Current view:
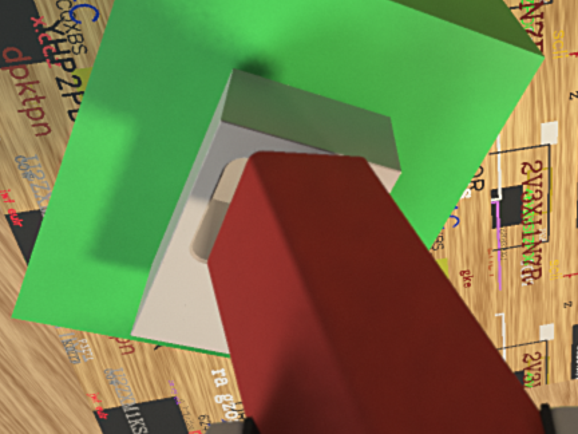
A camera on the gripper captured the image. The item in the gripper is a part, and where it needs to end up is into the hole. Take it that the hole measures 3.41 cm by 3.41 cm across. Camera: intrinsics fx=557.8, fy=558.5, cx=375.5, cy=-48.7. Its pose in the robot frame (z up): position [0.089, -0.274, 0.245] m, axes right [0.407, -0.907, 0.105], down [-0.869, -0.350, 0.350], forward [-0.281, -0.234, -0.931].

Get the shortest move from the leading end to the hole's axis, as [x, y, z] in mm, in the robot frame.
[-17.6, -1.7, 0.0]
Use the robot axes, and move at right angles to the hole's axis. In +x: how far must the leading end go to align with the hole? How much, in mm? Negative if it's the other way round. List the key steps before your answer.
Move right ≈ -3.7 mm, along [0.31, -0.95, 0.00]
Move away from the camera ≈ 17.3 mm, along [-0.95, -0.31, 0.00]
x: -3.7 × 0.31 + 17.3 × -0.95 = -17.6 mm
=> -17.6
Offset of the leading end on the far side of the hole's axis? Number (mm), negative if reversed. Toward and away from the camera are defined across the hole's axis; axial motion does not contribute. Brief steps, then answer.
Leading end at [290, 211], hole at [273, 224]
Gap along the axis ≈ 12.7 mm
Pushed straight in, it lands at [292, 170]
Its miss has a component of 54.4 px towards the camera
Scale that way ≈ 3.15 px/mm
Offset = 54.4 / 3.15 = 17.3 mm
=> -17.3
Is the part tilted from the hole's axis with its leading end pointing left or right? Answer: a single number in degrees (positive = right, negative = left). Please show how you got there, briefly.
Leading end at [290, 211]
30 mm back along its center line: [344, 329]
If it were straight, that would be at [284, 346]
The difference has a component of 60.2 px right
At about 5.68 px/mm, that's 60.2 / 5.68 = 10.6 mm
Its back end leans asin(10.6 / 30) = 21° that way, so its leading end points left
=> -21
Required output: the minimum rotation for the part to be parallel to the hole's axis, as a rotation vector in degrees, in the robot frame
[-19, -8, 0]
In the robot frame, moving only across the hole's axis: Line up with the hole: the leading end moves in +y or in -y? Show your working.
Move right ≈ -3.7 mm, along [0.31, -0.95, 0.00]
Move away from the camera ≈ 17.3 mm, along [-0.95, -0.31, 0.00]
y: -3.7 × -0.95 + 17.3 × -0.31 = -1.8 mm
=> -y
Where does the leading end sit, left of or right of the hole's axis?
right
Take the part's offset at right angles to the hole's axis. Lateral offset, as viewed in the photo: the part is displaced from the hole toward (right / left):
Right
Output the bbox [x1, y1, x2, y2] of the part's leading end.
[203, 149, 370, 270]
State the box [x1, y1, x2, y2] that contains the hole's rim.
[186, 155, 361, 285]
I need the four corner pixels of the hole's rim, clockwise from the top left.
[231, 155], [361, 191], [311, 285], [186, 257]
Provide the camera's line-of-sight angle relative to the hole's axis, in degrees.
46°
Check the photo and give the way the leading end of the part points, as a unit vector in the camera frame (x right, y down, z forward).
[-0.45, -0.32, 0.83]
